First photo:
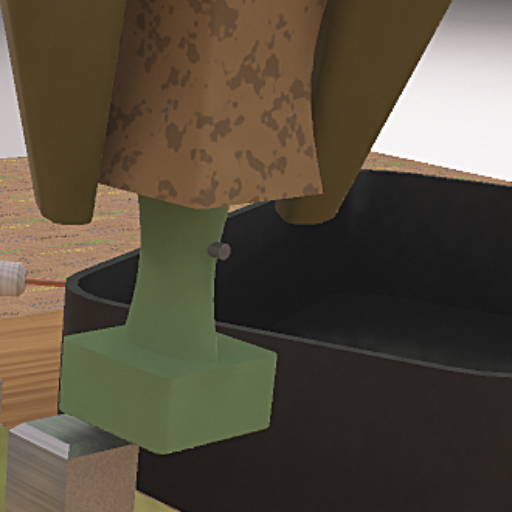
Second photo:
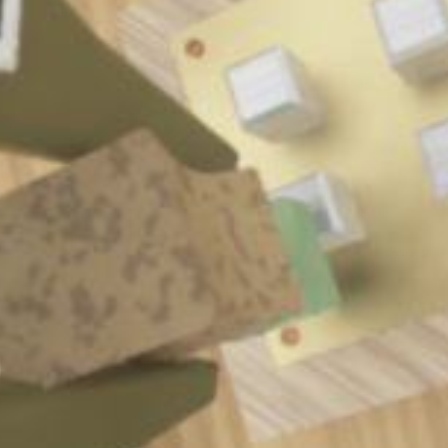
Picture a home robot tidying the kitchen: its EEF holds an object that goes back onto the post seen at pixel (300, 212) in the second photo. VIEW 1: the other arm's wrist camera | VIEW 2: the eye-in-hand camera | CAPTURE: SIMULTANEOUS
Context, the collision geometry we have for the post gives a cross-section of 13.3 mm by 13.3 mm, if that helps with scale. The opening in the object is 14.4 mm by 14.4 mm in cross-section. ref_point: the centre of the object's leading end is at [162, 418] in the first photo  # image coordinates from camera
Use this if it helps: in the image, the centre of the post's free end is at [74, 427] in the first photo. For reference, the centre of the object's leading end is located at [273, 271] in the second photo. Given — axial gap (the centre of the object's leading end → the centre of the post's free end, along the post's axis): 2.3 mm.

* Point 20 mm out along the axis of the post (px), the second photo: [263, 203]
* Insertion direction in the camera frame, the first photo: [-0.03, 0.94, 0.34]
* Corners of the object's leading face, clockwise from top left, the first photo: [54, 409], [165, 385], [273, 428], [160, 456]
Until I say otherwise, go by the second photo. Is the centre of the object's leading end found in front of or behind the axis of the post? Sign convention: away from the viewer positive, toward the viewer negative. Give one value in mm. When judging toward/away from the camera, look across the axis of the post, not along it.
3
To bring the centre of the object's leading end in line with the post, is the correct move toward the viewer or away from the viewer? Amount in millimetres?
3 mm toward
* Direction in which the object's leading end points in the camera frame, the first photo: [-0.03, 0.94, 0.34]
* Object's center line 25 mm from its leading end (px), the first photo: [178, 246]
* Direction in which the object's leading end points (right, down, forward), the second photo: [0.31, -0.03, 0.95]
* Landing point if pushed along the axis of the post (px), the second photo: [277, 271]
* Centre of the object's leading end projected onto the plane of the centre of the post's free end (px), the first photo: [161, 433]
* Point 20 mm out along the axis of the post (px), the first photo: [83, 292]
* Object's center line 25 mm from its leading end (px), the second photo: [221, 270]
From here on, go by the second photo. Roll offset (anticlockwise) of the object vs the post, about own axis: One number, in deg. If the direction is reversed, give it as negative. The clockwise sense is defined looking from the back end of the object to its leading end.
1
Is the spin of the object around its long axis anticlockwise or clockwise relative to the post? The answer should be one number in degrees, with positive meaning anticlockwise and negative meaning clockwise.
1
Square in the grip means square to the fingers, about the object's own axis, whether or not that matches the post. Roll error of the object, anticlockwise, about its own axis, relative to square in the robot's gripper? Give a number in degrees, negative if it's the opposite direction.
26
